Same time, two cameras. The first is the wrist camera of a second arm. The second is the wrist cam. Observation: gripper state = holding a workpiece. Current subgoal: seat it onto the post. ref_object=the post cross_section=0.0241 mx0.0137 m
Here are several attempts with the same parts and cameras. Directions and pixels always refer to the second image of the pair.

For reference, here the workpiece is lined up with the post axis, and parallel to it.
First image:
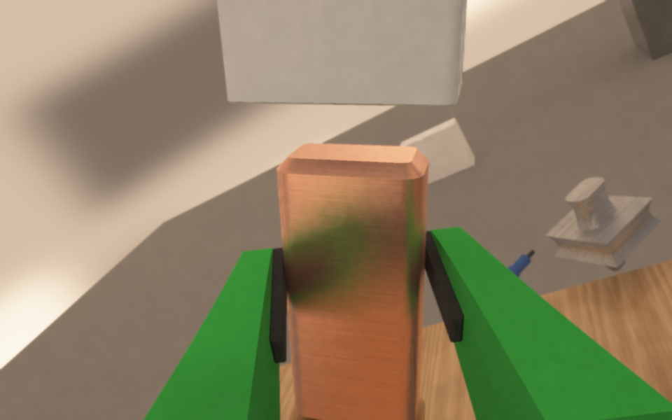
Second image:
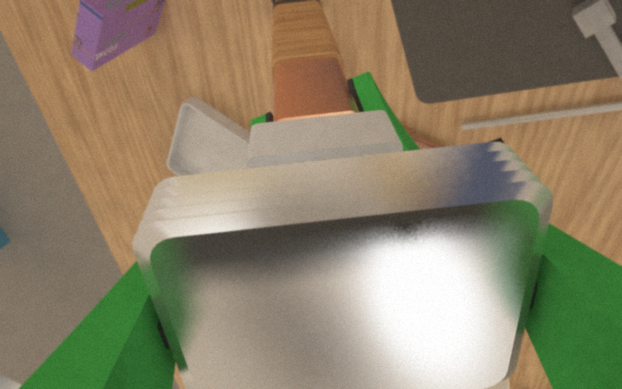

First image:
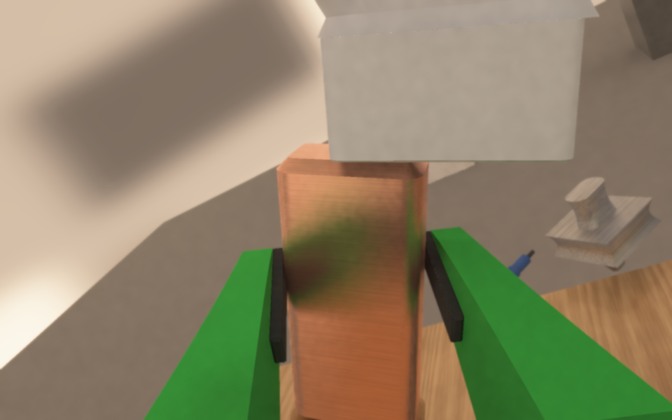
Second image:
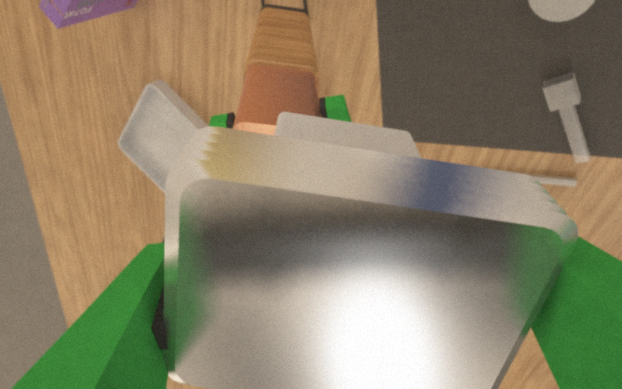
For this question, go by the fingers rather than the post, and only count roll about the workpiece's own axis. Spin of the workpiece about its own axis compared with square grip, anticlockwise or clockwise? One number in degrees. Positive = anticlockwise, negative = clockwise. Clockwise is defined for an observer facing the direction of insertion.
-15
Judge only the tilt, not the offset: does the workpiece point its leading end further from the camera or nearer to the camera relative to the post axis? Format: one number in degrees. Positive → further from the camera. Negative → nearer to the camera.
+2
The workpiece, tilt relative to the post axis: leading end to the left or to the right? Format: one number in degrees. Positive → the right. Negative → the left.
+3
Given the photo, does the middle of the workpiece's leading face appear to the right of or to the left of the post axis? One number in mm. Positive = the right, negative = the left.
+15.1
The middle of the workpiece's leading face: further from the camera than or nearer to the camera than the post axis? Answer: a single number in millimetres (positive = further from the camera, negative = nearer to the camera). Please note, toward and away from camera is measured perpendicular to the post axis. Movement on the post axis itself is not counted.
+2.8
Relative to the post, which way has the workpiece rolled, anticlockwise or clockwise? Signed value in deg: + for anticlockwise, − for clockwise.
-1
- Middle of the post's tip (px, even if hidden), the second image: (277, 153)
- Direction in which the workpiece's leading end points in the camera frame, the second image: [0.01, -0.49, 0.87]

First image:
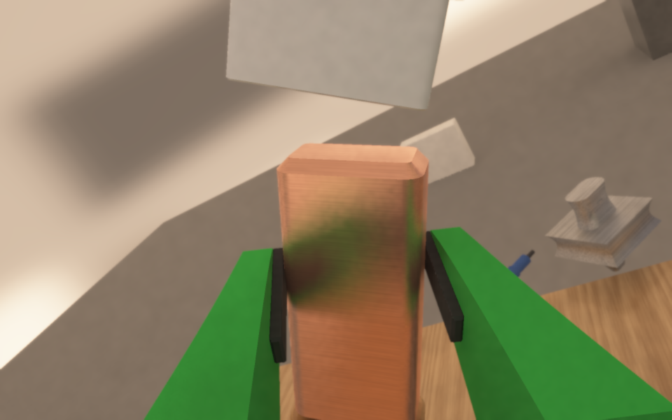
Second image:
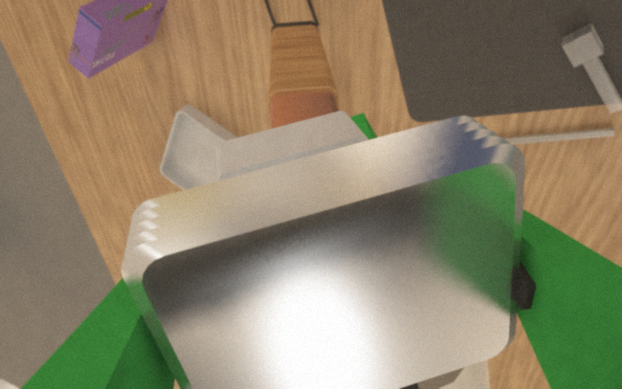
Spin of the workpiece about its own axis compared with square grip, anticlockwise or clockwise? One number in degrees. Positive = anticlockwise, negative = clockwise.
+5
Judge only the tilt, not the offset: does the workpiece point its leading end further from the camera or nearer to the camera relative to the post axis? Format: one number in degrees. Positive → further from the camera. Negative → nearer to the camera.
+3
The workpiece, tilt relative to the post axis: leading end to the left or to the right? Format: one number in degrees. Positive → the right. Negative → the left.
-9
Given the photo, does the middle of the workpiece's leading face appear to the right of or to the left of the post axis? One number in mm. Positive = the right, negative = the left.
-5.7
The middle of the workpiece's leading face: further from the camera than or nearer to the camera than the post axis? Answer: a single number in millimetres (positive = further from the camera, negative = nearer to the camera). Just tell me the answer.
-10.4
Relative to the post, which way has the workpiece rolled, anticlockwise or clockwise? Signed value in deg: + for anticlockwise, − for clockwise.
+7
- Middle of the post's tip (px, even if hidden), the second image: (313, 181)
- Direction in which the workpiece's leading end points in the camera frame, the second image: [-0.22, -0.47, 0.85]

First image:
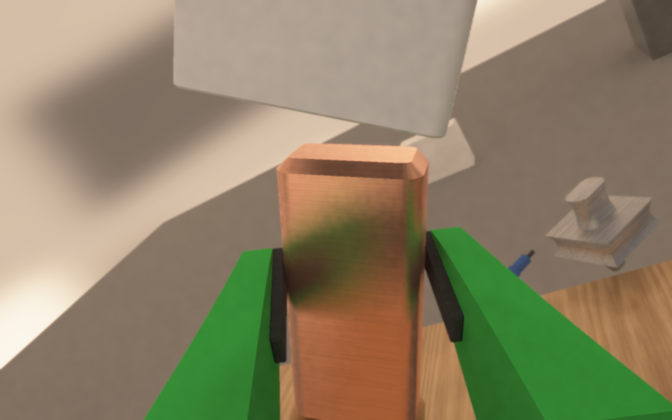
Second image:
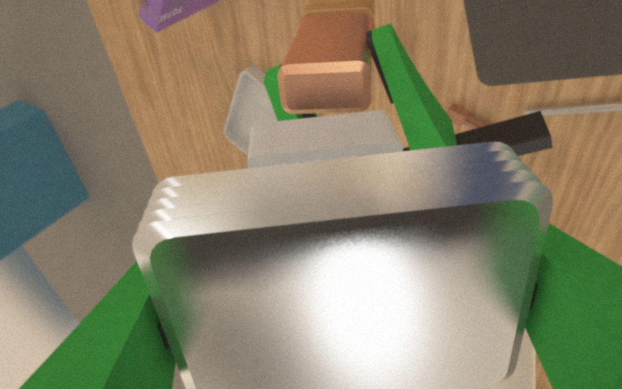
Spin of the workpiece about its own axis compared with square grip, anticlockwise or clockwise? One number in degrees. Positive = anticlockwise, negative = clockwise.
0
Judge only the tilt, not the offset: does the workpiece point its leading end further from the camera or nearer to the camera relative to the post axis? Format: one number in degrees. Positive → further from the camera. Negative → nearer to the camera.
+3
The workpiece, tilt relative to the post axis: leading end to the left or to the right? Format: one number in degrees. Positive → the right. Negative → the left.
-9
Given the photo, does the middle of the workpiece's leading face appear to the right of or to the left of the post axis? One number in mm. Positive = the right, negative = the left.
+2.8
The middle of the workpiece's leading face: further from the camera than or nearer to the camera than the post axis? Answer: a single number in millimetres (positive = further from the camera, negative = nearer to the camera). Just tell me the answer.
+13.0
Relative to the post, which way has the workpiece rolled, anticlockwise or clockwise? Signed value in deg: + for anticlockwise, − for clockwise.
0
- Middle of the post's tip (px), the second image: (324, 91)
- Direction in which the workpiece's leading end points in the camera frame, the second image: [-0.06, -0.54, 0.84]

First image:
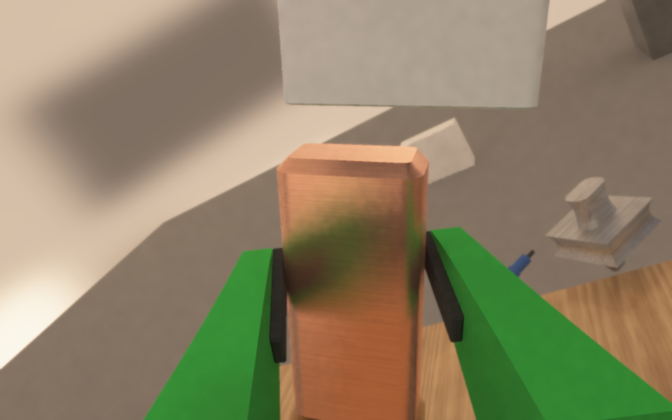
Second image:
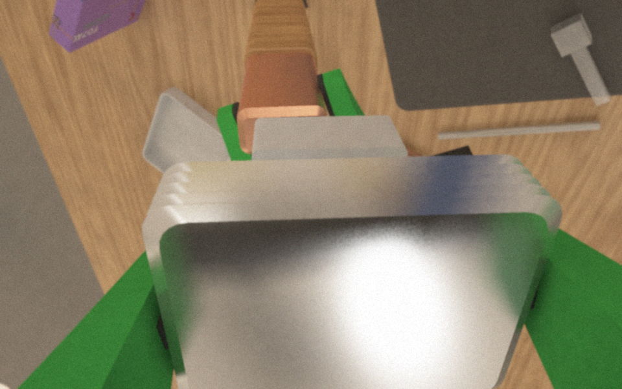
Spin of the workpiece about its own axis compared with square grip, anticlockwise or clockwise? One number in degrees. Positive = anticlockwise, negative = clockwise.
-6
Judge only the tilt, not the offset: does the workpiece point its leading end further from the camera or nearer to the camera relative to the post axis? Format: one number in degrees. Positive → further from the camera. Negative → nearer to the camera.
0
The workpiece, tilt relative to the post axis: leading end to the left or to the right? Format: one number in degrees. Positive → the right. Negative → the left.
0
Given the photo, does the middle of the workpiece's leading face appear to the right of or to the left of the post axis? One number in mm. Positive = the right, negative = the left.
+9.7
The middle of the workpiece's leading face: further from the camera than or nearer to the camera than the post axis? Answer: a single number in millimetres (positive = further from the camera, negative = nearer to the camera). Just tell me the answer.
+3.1
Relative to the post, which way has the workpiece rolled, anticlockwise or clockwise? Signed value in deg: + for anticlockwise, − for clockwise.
-1
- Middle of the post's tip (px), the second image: (282, 133)
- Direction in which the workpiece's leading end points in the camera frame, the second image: [-0.06, -0.54, 0.84]
